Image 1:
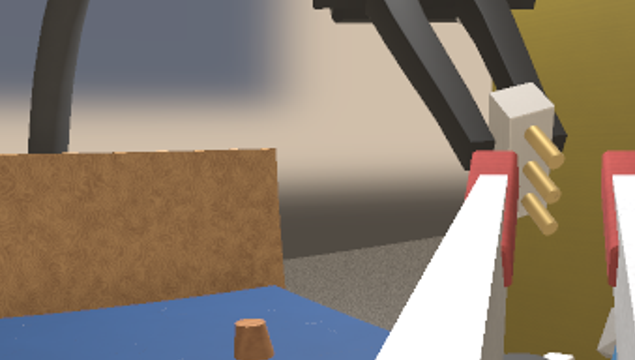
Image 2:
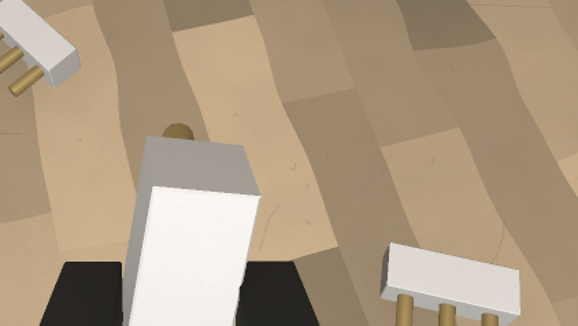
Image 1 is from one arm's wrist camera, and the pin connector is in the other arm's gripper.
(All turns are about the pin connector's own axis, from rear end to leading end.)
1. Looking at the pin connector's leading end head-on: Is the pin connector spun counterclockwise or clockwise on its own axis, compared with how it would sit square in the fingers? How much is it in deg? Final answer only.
Counterclockwise, 9°
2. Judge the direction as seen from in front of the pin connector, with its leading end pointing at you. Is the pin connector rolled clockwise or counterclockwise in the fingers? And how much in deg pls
Counterclockwise, 9°
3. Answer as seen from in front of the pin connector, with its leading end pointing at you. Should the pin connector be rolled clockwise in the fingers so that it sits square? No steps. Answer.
Yes
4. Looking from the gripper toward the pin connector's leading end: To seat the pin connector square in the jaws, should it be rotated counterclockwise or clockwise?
Counterclockwise
